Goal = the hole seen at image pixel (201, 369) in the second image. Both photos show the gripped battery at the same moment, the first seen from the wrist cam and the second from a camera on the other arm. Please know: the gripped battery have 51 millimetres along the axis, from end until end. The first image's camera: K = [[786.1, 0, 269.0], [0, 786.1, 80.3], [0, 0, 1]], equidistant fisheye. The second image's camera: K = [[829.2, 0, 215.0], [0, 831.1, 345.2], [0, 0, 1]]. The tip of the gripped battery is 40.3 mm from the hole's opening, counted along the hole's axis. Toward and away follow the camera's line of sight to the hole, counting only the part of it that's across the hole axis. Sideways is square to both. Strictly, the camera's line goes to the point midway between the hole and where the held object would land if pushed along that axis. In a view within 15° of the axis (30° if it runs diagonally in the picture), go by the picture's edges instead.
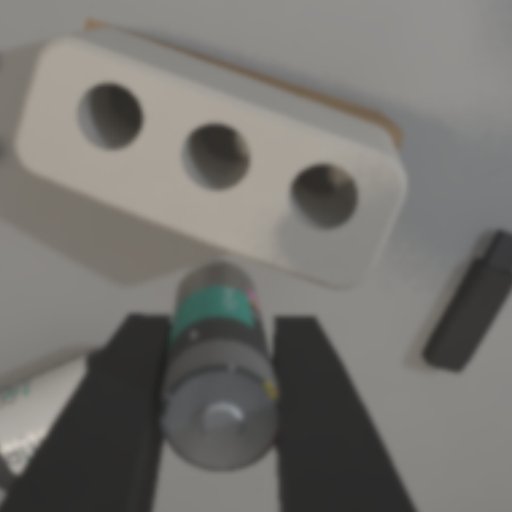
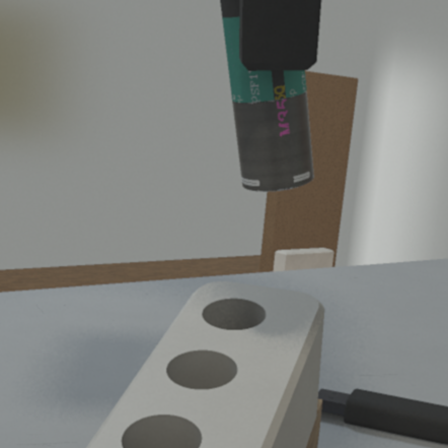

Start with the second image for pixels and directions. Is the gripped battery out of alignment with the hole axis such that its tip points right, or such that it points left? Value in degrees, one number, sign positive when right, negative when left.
8

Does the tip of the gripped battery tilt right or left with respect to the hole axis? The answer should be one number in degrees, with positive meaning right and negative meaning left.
8

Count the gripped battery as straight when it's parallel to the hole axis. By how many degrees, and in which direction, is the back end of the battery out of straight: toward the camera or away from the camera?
8°, away from the camera

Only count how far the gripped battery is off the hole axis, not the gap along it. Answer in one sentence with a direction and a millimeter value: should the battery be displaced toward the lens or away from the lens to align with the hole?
It should be displaced 6.5 mm toward the lens.

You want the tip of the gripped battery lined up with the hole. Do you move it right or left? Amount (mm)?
15.3 mm left
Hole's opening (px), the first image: x=215, y=157
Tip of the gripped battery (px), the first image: x=216, y=298
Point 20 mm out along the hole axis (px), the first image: x=202, y=181
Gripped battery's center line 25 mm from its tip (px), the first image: x=218, y=347
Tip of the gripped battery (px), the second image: x=278, y=182
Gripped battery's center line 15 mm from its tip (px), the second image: x=270, y=105
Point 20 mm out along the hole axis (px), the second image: x=200, y=287
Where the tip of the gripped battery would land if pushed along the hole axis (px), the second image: x=271, y=354
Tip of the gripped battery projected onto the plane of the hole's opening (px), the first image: x=240, y=225

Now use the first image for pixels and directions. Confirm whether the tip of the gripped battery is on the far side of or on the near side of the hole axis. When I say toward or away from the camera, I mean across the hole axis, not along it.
Far side

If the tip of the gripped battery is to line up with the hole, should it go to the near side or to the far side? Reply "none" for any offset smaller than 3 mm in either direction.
Near side
